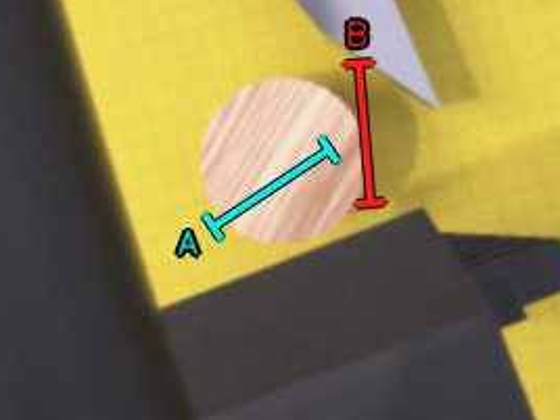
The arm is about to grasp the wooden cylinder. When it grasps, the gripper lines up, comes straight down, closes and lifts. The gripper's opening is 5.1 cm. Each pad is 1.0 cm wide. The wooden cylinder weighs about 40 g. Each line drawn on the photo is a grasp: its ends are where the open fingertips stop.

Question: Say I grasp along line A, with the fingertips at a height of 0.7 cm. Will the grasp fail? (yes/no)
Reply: yes
